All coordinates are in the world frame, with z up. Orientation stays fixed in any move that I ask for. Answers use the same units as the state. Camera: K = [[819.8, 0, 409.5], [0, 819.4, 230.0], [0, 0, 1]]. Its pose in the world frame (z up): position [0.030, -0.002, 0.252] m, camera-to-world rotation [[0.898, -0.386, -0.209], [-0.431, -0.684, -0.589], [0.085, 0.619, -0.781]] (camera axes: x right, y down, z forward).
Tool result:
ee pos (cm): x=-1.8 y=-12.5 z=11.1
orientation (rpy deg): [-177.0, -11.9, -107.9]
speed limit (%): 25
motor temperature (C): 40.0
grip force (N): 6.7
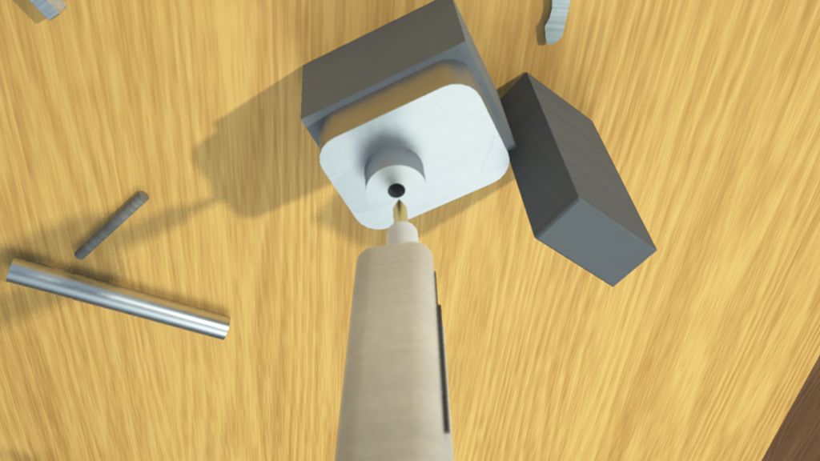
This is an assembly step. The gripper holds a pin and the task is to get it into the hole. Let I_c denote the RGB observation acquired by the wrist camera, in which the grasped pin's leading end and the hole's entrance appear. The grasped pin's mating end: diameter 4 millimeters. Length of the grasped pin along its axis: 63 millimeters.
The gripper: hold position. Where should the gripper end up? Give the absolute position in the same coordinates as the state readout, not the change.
x=-1.8 y=-12.5 z=11.1
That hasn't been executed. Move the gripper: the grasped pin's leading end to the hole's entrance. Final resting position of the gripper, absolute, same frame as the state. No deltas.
x=-1.8 y=-12.3 z=11.0
